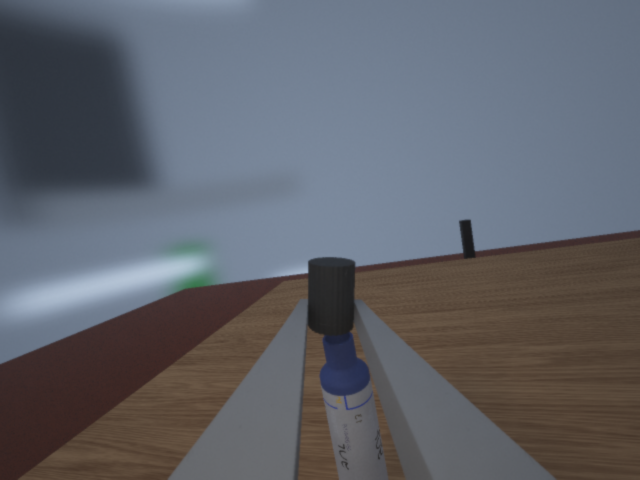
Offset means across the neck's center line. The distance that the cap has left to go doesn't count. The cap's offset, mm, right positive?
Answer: -2.0 mm

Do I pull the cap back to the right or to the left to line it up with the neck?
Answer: right

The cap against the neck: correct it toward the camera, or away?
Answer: away

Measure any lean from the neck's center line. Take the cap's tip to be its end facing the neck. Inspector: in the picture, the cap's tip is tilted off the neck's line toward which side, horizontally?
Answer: Left

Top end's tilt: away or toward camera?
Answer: toward

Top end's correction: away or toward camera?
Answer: away

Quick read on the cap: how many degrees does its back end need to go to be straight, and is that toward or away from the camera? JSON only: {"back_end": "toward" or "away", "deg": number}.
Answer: {"back_end": "away", "deg": 3}
